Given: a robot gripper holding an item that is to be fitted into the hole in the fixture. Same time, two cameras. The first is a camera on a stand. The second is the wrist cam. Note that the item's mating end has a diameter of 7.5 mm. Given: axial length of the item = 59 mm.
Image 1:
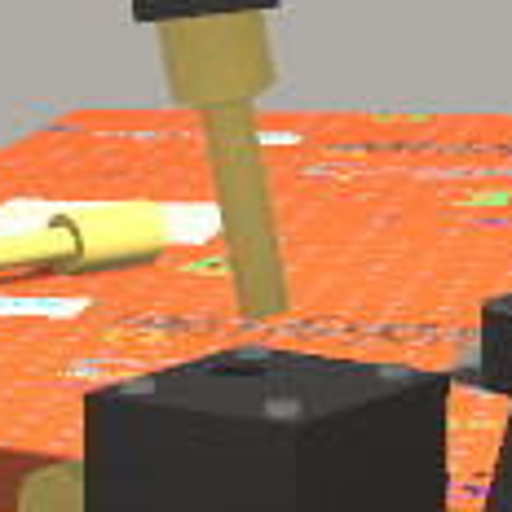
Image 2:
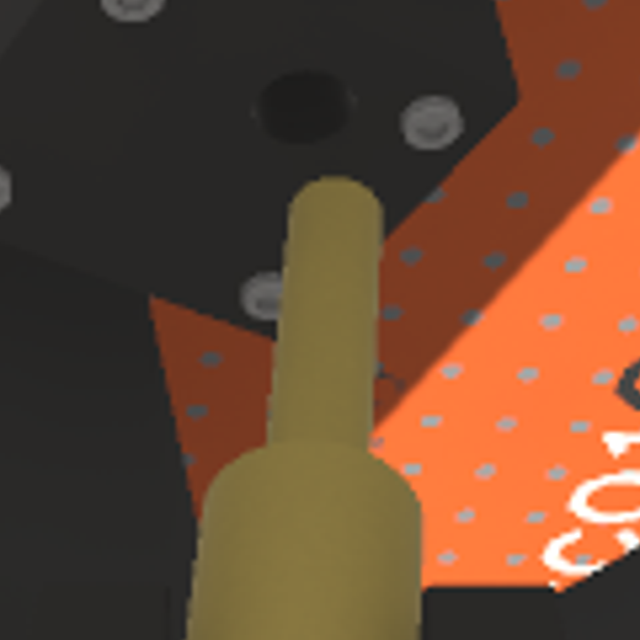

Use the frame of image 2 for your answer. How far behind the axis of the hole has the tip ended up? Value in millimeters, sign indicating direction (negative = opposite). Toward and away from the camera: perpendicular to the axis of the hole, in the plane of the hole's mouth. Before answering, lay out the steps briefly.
Image 2: tip at (335, 215), hole at (304, 108)
Image 1: tip at (264, 309), hole at (237, 370)
Let g be the gap along the axis, d the offset away from image 2's camera, and s the offset to the right in image 2
s ≈ 1.2 mm
In image 2 it looks 9.0 mm out along the axis: 0.69 g + 0.72 d = 9.0
In image 1 it looks 3.9 mm across the axis (right is positive): 0.99 d - 0.12 s = 3.9
Solving: g = 8.8 mm, d = 4.1 mm
So: 4.1

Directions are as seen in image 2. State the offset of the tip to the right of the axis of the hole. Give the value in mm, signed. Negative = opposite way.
1.2

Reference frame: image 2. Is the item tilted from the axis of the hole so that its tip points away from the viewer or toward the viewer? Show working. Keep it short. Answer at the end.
If it were straight, the item would be seen about 47° from end-on
It's seen about 37° from end-on
Its rear end leans 47 - 37 = 10° toward the viewer, so its tip points away from the viewer
So: away

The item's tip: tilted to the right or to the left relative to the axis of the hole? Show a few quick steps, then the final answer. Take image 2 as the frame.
Tip at (335, 215)
30 mm back along its center line: (316, 472)
If it were straight, that would be at (385, 517)
The difference has a component of 60.0 px to the left
At about 14.17 px/mm, that's 60.0 / 14.17 = 4.2 mm
Its rear end leans asin(4.2 / 30) = 8° that way, so its tip points to the right
So: right
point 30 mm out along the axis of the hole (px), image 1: (236, 168)
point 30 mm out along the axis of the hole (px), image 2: (348, 391)
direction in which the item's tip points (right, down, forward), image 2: [0.06, -0.60, 0.80]
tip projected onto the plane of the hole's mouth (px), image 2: (323, 140)
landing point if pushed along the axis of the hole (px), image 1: (264, 368)

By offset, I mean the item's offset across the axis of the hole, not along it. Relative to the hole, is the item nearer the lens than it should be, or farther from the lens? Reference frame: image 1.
Farther
